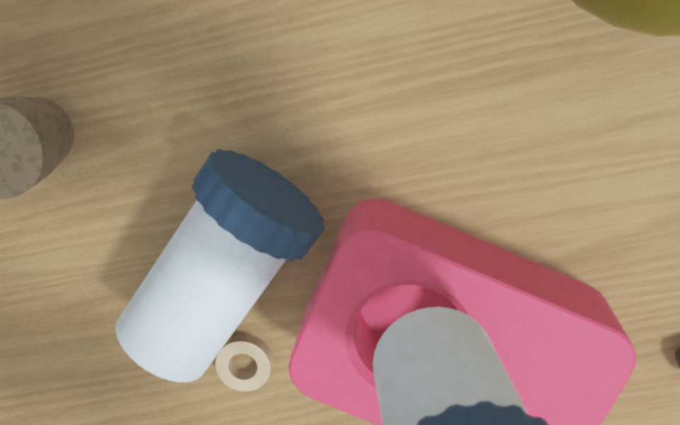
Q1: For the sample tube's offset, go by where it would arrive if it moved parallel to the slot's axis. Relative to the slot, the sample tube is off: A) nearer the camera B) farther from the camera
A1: A

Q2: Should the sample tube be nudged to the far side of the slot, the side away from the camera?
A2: Yes

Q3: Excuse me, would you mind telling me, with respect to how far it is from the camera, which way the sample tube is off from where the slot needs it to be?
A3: Too near the camera

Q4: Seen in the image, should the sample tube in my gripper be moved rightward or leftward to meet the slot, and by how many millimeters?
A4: Leftward, 5 mm

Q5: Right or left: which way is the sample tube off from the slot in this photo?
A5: It's off to the right.

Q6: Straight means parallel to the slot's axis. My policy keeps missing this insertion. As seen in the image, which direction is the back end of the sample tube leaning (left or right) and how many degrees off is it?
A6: Right, 7.5 degrees

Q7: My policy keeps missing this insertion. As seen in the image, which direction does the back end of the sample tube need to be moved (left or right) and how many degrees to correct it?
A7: Left, 7.5 degrees

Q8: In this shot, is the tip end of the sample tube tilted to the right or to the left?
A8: It's tilted to the left.
